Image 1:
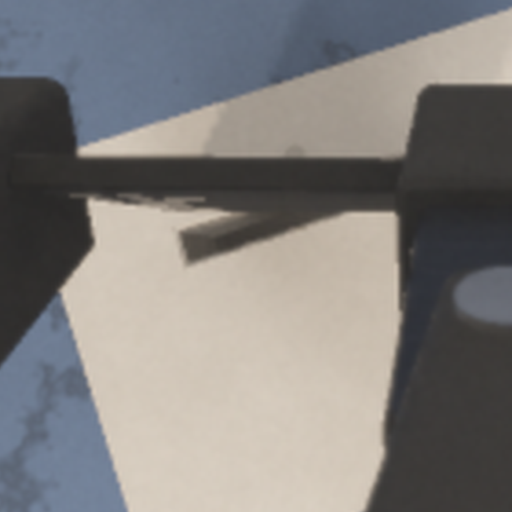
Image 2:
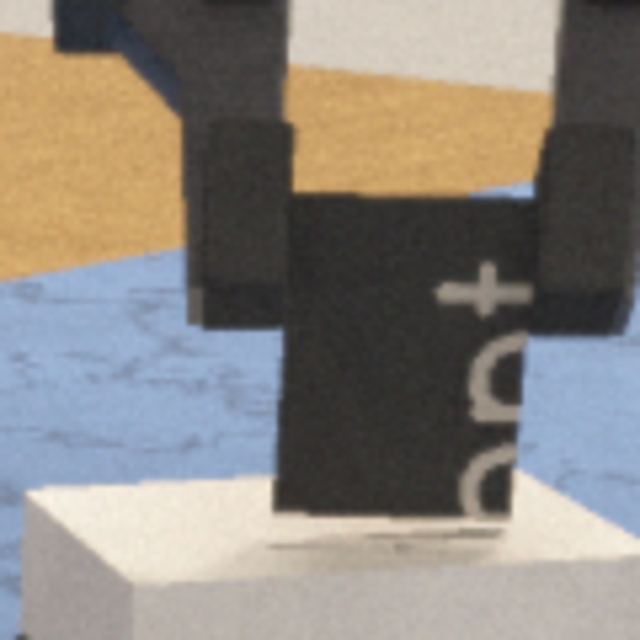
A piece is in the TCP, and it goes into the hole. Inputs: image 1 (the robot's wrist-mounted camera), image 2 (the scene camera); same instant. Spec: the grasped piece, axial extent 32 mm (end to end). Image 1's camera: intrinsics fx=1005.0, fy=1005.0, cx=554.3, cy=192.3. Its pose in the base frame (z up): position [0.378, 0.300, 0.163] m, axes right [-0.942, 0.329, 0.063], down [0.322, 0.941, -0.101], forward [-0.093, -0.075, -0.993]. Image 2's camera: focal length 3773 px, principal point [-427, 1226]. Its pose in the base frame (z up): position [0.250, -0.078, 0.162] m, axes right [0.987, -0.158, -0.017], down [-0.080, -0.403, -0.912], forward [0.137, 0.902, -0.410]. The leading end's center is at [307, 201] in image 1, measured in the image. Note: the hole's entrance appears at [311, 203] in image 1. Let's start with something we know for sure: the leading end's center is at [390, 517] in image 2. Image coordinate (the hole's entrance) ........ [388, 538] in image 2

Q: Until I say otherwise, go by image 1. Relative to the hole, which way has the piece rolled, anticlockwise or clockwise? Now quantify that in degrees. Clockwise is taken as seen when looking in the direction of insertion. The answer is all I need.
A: 19 deg clockwise
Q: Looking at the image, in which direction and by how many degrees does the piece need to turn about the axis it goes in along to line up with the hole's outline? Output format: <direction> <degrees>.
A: counterclockwise 19
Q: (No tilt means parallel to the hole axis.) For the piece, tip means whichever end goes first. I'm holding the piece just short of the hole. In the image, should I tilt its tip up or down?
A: Down
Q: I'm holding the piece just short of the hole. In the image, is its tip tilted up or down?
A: Up
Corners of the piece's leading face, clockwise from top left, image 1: [176, 188], [436, 191], [436, 213], [175, 211]
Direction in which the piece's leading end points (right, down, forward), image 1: [-0.06, 0.06, 1.00]
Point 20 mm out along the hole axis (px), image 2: [402, 342]
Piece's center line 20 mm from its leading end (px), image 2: [405, 318]
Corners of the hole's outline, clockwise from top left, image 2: [264, 541], [499, 527], [511, 535], [275, 549]
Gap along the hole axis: 2.2 mm
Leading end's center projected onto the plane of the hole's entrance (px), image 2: [388, 538]
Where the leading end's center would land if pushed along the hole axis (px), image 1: [311, 203]
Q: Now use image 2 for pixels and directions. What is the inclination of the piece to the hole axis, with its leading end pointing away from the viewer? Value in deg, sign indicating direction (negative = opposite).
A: -2
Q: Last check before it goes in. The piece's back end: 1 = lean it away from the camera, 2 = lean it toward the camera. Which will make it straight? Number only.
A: 2
